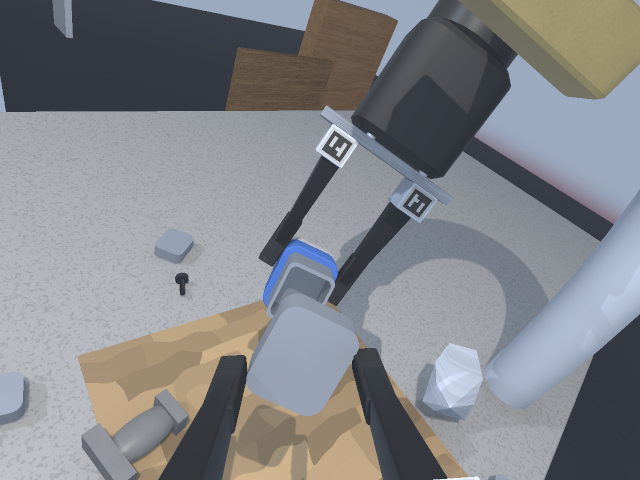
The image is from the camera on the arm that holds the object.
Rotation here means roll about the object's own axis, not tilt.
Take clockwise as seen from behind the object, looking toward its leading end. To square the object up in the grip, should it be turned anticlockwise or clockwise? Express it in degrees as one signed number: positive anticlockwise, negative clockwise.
30
